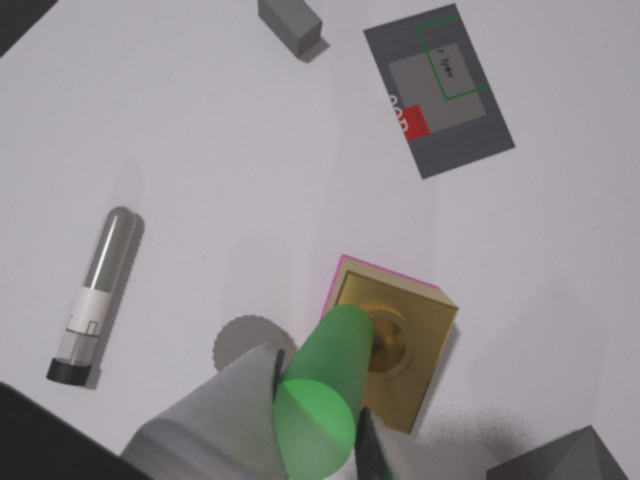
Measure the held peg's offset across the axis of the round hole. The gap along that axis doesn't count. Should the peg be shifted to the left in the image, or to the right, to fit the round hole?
It should be shifted to the right.
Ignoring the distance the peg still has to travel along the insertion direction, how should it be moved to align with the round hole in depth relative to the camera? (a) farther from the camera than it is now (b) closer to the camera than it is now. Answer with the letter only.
a
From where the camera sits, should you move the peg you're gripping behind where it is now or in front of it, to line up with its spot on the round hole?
Behind
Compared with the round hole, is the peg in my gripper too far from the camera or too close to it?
It's too close to the camera.
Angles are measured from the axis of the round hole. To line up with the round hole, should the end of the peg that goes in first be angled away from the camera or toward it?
toward
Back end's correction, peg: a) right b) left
a
